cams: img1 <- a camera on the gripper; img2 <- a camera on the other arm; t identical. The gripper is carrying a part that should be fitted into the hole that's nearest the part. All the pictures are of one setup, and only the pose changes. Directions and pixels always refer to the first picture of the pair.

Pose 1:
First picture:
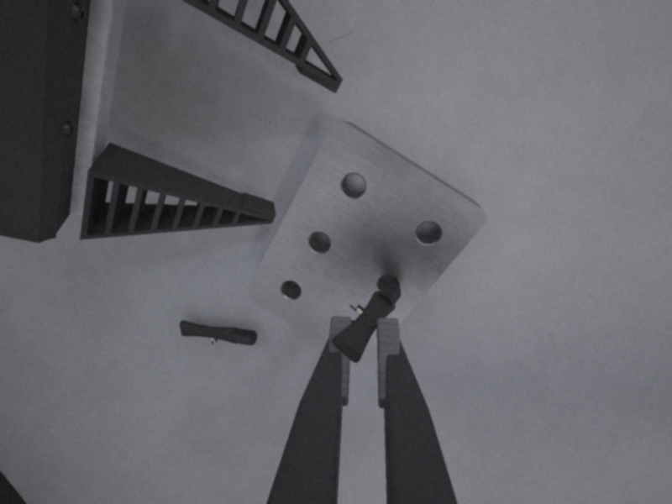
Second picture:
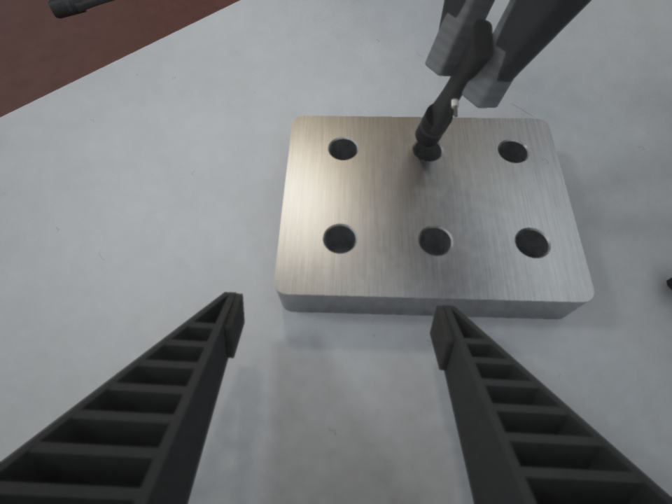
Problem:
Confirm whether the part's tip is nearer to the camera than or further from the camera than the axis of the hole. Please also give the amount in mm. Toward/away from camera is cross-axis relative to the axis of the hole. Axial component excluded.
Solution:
0.1 mm nearer
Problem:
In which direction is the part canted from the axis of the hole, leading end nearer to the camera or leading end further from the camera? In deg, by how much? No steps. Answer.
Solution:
3° further
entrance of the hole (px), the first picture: (388, 285)
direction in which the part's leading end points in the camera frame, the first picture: [0.46, -0.29, 0.84]

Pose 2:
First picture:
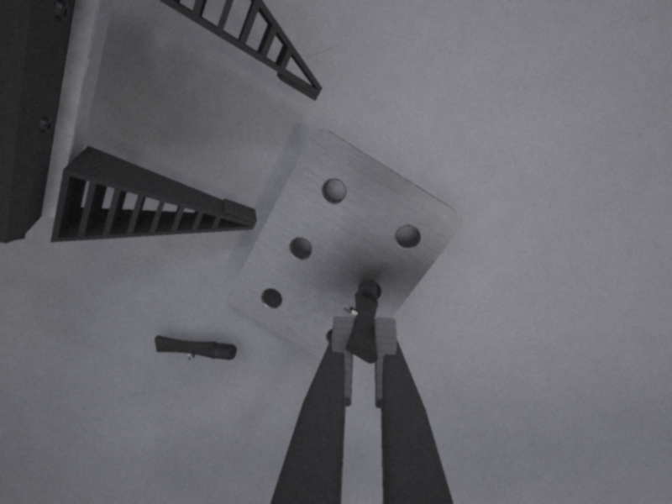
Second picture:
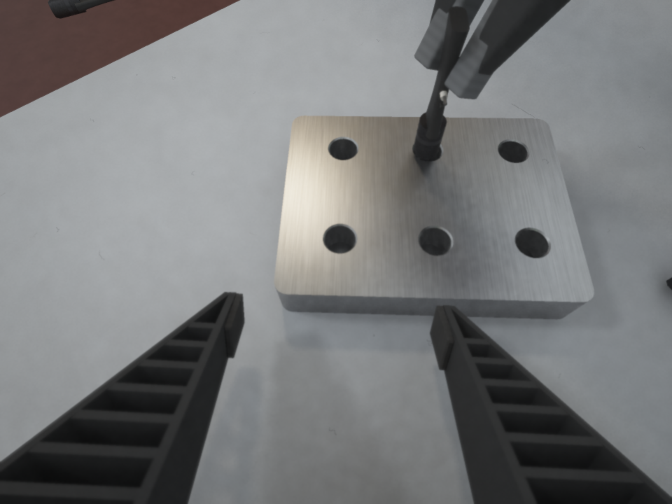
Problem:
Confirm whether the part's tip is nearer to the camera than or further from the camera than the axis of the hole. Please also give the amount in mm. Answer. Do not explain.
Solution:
2.0 mm nearer
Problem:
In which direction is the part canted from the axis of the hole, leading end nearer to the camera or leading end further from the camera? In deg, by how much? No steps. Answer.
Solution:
1° nearer
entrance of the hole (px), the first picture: (369, 291)
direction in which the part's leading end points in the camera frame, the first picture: [0.13, -0.31, 0.94]

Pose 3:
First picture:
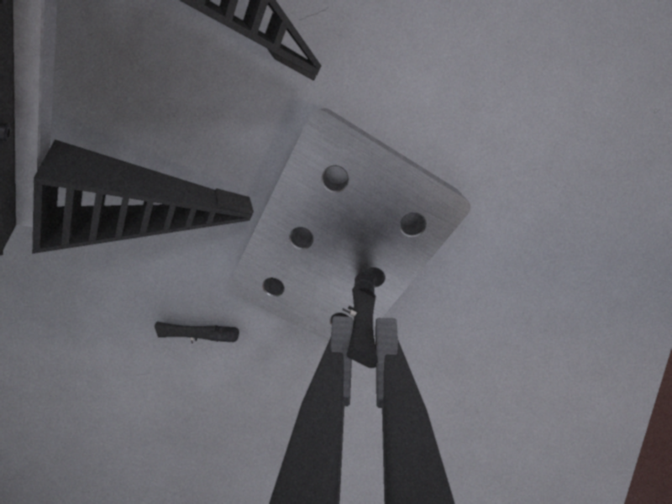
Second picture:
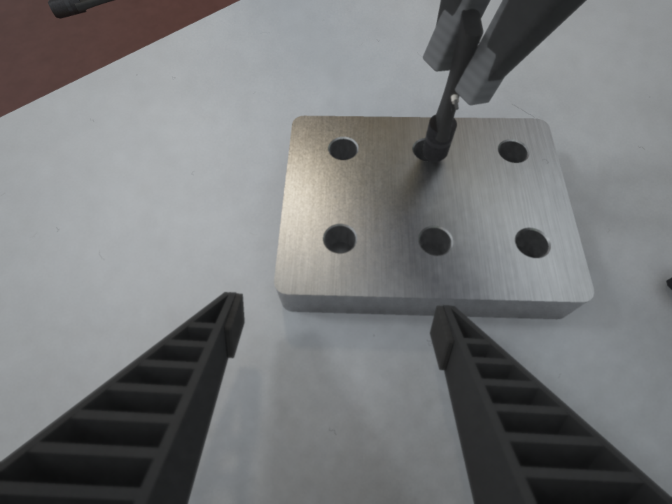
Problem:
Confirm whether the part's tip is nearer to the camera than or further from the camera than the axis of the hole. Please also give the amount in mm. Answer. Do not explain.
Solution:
0.7 mm nearer
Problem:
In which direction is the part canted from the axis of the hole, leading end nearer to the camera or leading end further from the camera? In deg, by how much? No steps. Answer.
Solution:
0°
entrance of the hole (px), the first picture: (373, 277)
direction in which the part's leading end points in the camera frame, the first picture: [0.09, -0.45, 0.89]

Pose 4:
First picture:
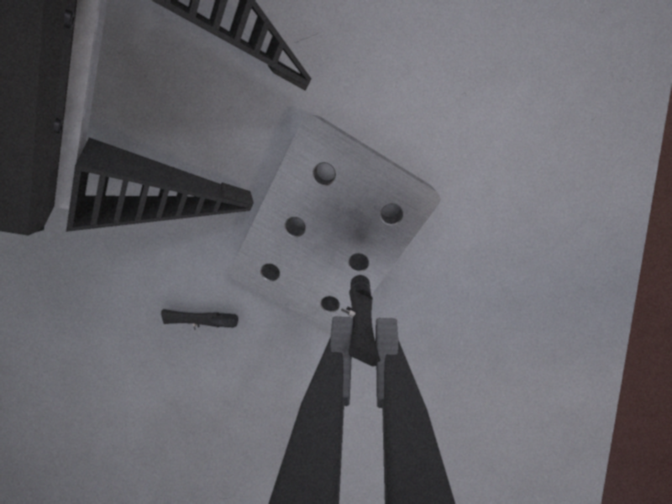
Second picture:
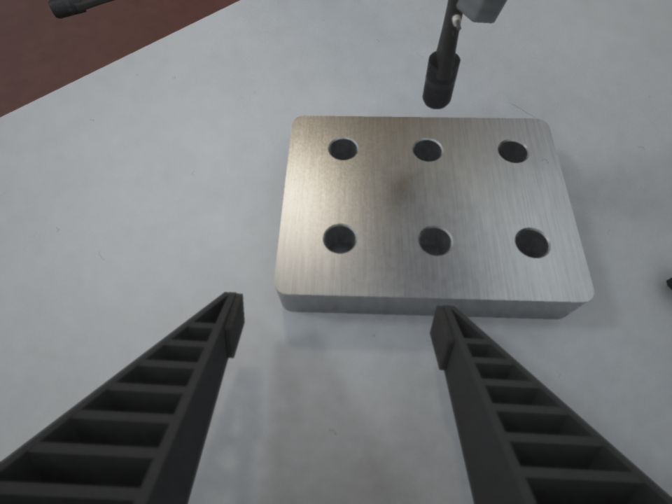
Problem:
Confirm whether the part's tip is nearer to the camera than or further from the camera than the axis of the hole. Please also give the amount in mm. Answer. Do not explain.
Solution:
0.9 mm nearer
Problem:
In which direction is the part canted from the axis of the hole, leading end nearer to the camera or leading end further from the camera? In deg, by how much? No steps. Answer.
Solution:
0°
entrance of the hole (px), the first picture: (358, 262)
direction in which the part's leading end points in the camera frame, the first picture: [0.04, -0.40, 0.91]
